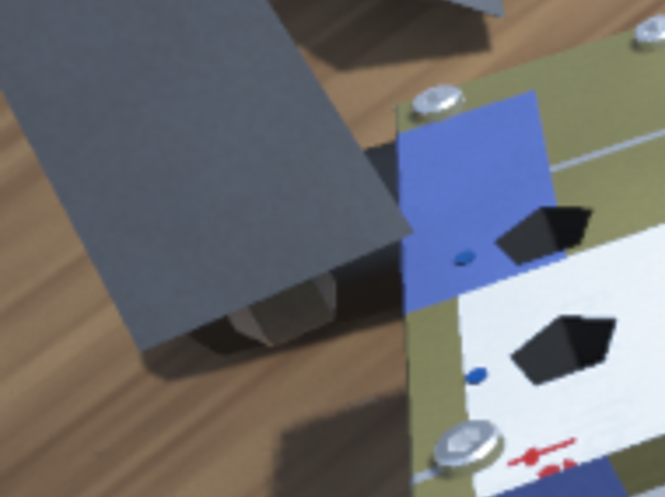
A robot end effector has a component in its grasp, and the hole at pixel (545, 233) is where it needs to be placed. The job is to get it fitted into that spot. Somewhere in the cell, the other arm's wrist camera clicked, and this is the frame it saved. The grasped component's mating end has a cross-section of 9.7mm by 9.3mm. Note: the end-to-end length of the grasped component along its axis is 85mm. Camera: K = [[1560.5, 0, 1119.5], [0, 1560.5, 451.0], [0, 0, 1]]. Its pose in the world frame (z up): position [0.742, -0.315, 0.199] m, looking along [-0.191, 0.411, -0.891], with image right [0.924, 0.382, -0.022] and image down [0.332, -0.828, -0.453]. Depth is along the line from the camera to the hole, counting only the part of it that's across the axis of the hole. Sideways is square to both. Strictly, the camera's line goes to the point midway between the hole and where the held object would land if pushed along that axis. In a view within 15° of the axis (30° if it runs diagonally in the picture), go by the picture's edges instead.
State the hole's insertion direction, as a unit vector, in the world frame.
[0.25, -0.25, -0.93]

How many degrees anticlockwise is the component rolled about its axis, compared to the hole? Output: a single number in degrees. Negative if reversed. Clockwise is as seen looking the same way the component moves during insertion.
17

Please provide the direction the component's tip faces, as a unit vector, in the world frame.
[0.25, -0.31, -0.92]

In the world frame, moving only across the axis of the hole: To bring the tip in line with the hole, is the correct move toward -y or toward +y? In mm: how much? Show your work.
Move to the right ≈ 24.0 mm, along [0.54, 0.84, -0.08]
Move away from the viewer ≈ -4.9 mm, along [-0.80, 0.48, -0.35]
y: 24.0 × 0.84 + -4.9 × 0.48 = 17.8 mm
Final answer: 17.8 mm +y

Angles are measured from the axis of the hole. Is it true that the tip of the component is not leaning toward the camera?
No

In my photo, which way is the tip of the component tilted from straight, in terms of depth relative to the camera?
Toward the camera

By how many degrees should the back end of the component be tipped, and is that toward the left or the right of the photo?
3°, toward the left.

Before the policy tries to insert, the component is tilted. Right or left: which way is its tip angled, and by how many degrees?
Left, 3 degrees

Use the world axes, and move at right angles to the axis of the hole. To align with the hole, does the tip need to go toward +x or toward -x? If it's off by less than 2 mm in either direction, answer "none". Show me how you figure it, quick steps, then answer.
Move to the right ≈ 24.0 mm, along [0.54, 0.84, -0.08]
Move away from the viewer ≈ -4.9 mm, along [-0.80, 0.48, -0.35]
x: 24.0 × 0.54 + -4.9 × -0.8 = 16.9 mm
Final answer: +x

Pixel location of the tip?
[293, 317]

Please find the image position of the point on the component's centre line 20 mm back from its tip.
[185, 131]

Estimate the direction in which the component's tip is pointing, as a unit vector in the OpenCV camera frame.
[0.13, 0.76, 0.64]

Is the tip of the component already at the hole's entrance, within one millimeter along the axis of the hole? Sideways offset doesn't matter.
Yes

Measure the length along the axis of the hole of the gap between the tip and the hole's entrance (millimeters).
0.5

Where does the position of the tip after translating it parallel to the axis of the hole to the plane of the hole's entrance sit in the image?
[295, 320]
